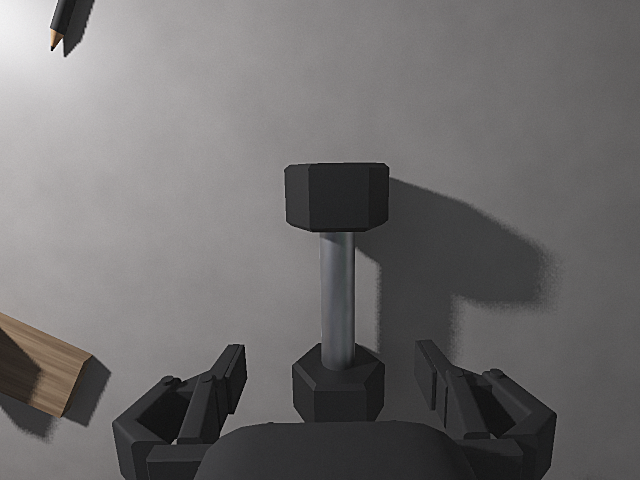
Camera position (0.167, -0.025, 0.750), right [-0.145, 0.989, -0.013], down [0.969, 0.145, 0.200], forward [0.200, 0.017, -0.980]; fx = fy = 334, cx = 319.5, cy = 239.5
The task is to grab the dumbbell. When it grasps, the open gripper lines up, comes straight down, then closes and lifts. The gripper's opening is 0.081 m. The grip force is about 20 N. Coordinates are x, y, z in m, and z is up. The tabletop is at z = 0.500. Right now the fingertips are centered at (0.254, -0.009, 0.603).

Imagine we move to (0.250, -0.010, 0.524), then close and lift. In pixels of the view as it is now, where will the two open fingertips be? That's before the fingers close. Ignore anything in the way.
(271, 293) and (384, 290)

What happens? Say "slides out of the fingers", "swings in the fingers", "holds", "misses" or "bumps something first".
holds

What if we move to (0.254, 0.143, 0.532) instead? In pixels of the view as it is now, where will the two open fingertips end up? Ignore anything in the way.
(485, 335) and (602, 332)

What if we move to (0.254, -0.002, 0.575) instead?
(270, 334) and (413, 331)

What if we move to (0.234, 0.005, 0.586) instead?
(284, 311) and (439, 307)

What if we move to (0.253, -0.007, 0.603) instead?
(251, 360) and (420, 356)

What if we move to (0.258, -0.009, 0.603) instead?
(245, 367) and (412, 363)

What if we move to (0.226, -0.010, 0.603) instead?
(250, 307) and (424, 302)

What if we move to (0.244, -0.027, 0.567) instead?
(231, 306) and (370, 302)
